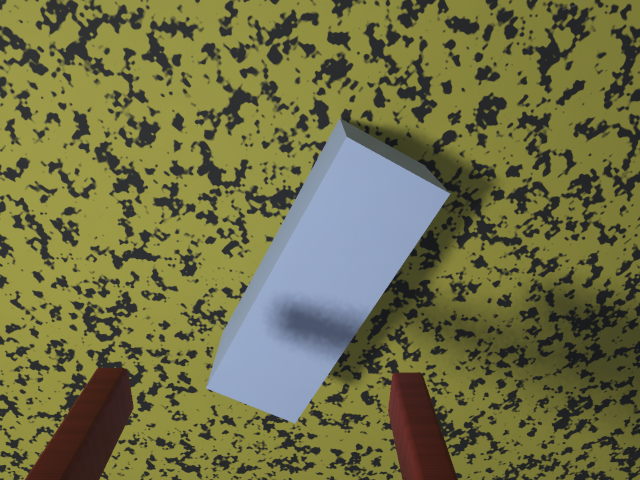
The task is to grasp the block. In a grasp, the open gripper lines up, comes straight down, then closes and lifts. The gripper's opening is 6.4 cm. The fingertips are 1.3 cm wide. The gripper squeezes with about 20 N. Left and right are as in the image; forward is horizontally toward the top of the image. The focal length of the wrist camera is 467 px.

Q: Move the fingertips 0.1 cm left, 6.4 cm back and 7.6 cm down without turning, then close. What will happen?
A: It slips out as the fingers close.

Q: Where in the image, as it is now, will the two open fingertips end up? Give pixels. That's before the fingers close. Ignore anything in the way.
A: (212, 385) and (353, 387)

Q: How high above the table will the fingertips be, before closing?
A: 1.5 cm

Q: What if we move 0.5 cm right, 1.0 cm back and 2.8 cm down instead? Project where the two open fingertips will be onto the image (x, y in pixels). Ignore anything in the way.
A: (183, 351) and (388, 355)

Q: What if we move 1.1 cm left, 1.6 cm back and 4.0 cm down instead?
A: (148, 345) and (336, 349)

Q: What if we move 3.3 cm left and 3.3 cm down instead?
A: (60, 316) and (267, 320)
